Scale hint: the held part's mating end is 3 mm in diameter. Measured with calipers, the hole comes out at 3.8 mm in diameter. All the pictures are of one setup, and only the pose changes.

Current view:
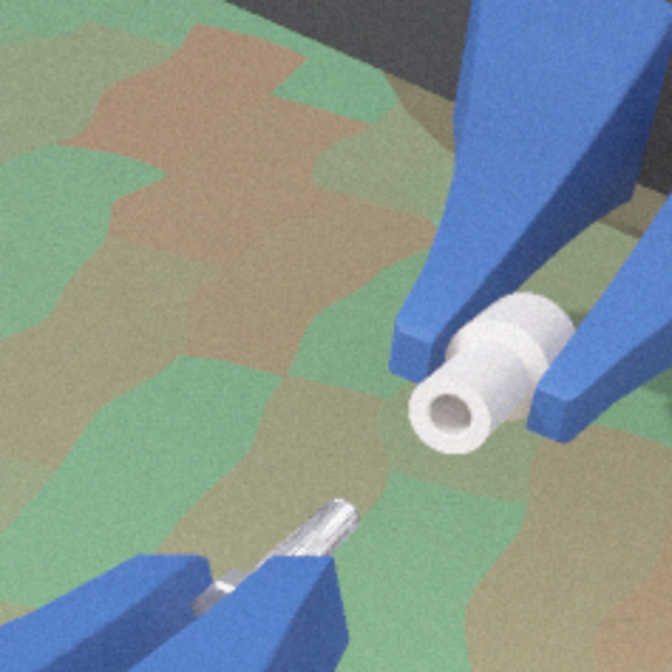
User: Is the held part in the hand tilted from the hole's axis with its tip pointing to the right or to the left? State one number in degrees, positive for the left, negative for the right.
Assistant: 0
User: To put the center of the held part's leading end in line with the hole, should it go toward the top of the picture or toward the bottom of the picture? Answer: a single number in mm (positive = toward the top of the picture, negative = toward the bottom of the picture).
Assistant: 0.0

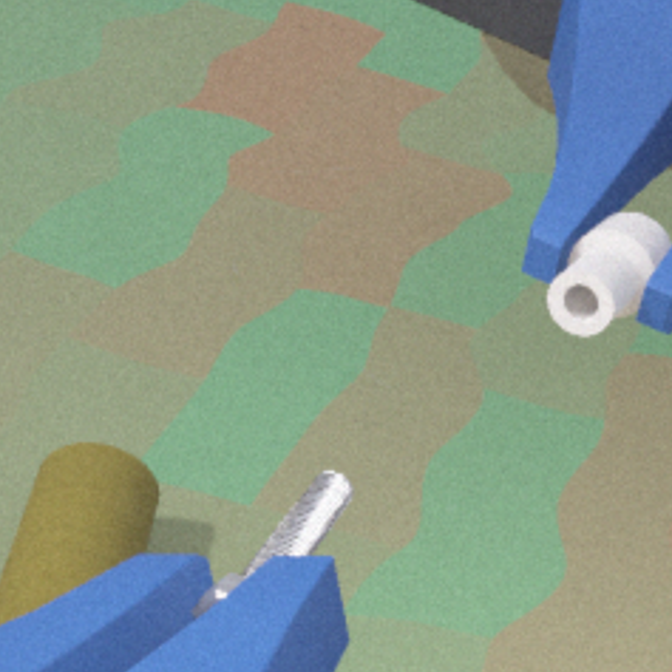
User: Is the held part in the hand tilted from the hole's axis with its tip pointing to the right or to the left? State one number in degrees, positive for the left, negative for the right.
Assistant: 0
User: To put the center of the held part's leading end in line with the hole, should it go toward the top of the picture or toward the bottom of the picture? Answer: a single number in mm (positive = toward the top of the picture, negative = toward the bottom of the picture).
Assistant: -0.7

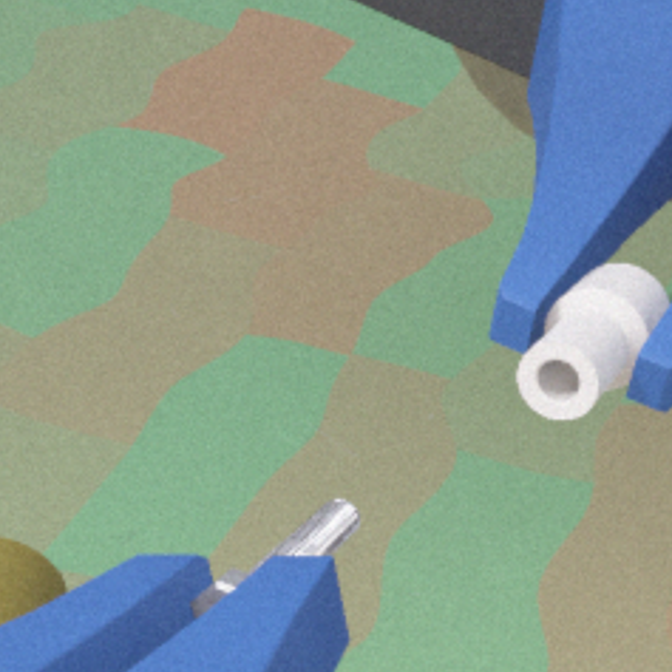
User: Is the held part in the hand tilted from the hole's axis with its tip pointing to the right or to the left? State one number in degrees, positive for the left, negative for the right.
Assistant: 0
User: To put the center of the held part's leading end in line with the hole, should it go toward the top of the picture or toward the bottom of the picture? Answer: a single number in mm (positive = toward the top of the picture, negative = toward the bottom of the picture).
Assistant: 2.8
